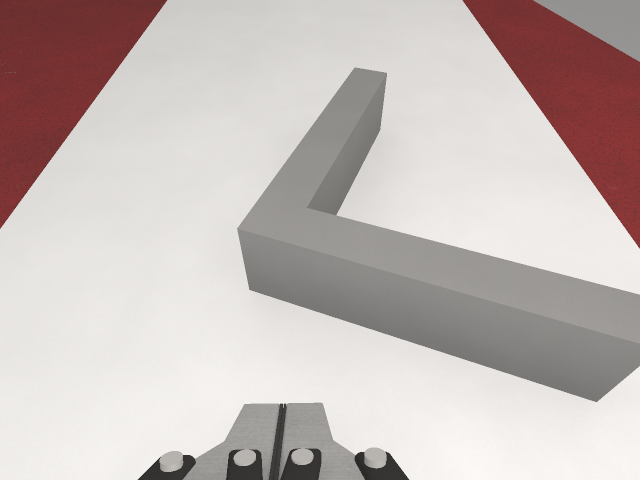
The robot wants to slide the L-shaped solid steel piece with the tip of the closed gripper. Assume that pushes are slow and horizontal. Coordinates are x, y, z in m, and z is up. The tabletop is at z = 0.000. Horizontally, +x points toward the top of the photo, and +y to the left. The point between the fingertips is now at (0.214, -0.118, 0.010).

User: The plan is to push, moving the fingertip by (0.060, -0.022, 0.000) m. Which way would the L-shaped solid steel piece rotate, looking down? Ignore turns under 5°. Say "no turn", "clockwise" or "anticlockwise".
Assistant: no turn
